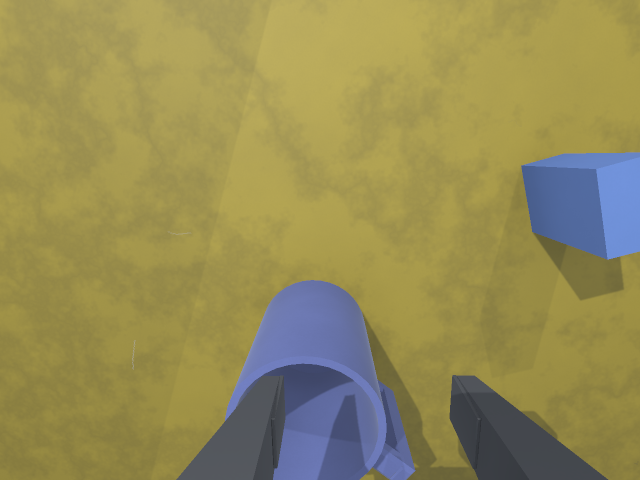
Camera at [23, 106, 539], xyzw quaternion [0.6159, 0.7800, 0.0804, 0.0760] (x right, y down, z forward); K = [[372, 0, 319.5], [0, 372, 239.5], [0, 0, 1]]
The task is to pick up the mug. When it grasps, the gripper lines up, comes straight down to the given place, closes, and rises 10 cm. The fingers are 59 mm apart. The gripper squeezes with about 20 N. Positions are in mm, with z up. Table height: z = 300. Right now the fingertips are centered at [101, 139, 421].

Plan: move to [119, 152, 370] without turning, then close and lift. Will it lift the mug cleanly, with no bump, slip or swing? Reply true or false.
true

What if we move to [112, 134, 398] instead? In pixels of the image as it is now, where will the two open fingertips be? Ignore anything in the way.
[273, 383] and [412, 382]

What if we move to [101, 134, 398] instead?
[280, 359] and [422, 359]

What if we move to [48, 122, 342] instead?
[291, 213] and [402, 211]

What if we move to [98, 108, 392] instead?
[222, 333] and [359, 332]
